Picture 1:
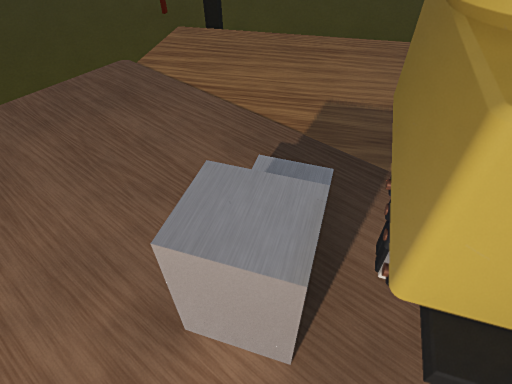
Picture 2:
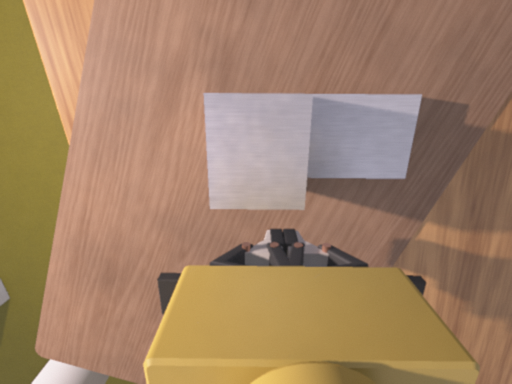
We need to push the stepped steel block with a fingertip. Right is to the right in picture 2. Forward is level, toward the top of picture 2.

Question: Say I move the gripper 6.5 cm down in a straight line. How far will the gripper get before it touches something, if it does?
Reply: About 4.3 cm
